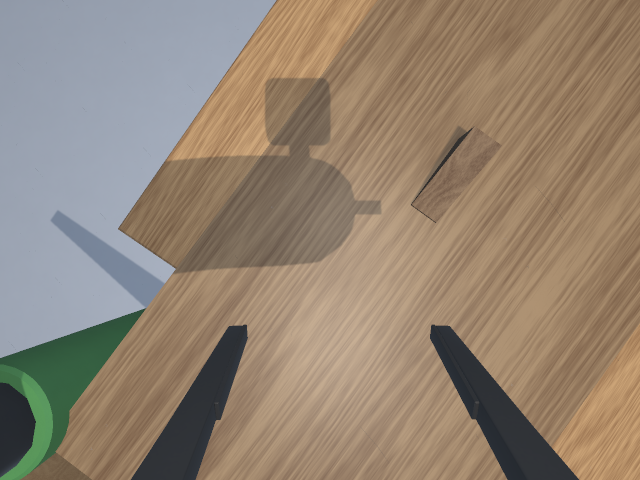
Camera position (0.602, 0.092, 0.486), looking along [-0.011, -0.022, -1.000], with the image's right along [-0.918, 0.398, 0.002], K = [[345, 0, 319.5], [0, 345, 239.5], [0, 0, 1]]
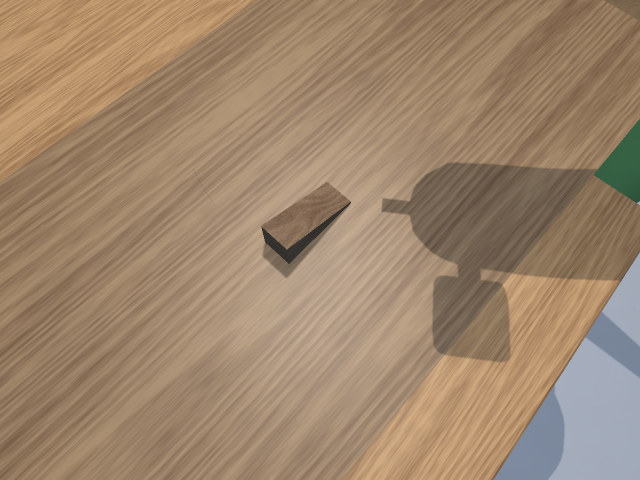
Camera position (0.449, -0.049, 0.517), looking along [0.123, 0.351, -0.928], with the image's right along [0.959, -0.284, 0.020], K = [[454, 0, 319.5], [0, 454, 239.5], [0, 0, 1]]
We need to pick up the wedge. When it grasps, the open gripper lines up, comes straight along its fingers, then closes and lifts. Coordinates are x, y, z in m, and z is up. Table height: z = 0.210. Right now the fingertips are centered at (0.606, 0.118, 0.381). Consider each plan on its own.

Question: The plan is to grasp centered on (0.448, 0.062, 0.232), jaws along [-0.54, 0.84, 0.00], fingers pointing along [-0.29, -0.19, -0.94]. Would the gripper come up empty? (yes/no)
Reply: yes

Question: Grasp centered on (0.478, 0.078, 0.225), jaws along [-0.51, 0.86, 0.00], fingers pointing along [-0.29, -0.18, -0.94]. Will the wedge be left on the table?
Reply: No.

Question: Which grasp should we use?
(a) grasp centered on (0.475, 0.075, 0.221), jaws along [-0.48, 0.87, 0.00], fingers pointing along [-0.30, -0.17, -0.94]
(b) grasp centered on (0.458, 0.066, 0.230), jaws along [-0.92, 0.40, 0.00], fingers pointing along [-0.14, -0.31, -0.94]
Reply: (a)

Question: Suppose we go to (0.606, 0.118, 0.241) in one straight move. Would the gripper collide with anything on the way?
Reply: No.

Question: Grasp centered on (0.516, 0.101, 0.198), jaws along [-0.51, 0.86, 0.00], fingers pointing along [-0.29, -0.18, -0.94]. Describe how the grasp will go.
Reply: A finger hits the table on the way in.

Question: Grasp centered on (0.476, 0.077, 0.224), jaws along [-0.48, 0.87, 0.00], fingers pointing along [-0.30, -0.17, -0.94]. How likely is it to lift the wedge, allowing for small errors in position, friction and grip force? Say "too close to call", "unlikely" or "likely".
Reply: likely
